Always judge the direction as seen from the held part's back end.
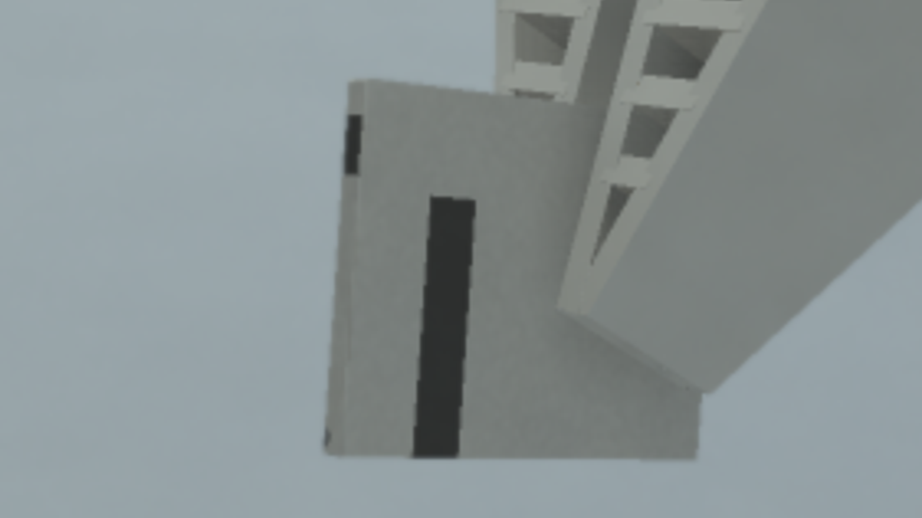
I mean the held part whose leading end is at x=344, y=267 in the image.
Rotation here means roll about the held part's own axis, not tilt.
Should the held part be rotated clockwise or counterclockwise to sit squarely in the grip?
Counterclockwise
